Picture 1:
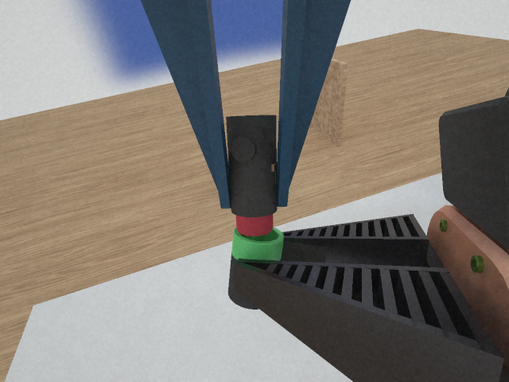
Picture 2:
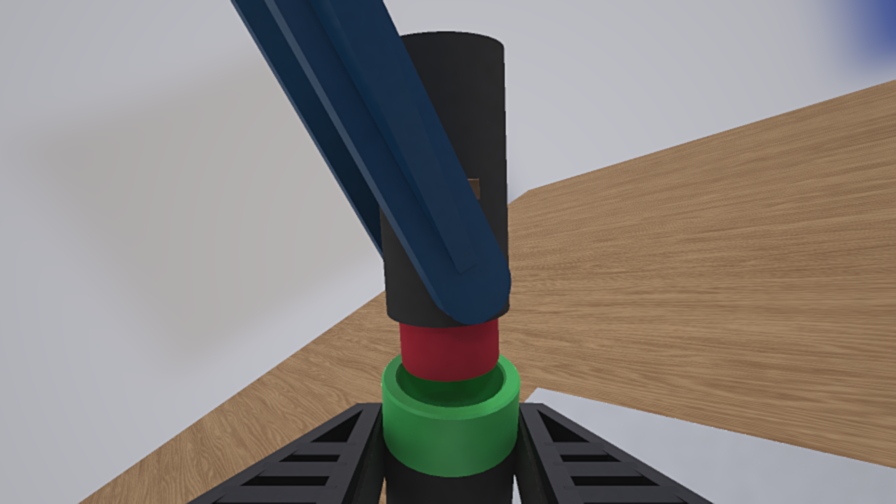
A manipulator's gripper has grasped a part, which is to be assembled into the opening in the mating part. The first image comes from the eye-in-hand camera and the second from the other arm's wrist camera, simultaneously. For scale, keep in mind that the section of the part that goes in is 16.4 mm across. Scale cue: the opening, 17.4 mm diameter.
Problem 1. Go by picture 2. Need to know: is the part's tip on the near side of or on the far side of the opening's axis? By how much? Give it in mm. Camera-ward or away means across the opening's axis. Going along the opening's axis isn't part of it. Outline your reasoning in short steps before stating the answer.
Picture 2: tip at (450, 360), opening at (451, 373)
Picture 1: tip at (254, 229), opening at (258, 232)
Let g be the gap along the axis, d the offset away from picture 2's camera, and s the offset to the right in picture 2
s ≈ -0.1 mm
In picture 2 it looks 2.1 mm out along the axis: 0.85 g + 0.53 d = 2.1
In picture 1 it looks -2.0 mm across the axis (right is positive): -0.95 d + 0.32 s = -2.0
Solving: g = 1.2 mm, d = 2.1 mm
So: 2.1 mm to the far side
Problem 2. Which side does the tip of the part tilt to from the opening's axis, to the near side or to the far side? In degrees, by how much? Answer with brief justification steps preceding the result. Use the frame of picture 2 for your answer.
Tip at (450, 360)
30 mm back along its center line: (442, 180)
If it were straight, that would be at (453, 181)
The difference has a component of 3.1 px to the far side
At about 0.84 px/mm, that's 3.1 / 0.84 = 3.7 mm
Its rear end leans asin(3.7 / 30) = 7° that way, so its tip points to the near side
So: 7° to the near side
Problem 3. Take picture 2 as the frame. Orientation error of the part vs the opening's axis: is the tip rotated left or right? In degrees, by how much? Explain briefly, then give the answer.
Tip at (450, 360)
30 mm back along its center line: (442, 180)
If it were straight, that would be at (453, 181)
The difference has a component of 10.9 px left
At about 6.52 px/mm, that's 10.9 / 6.52 = 1.7 mm
Its rear end leans asin(1.7 / 30) = 3° that way, so its tip points right
So: 3° right
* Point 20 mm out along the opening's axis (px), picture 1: (263, 189)
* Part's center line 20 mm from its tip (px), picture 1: (253, 185)
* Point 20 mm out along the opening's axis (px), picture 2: (452, 257)
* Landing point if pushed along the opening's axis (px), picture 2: (450, 366)
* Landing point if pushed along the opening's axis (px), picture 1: (254, 231)
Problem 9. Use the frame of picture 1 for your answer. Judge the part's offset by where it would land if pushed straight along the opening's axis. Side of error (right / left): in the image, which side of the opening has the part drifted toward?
Left
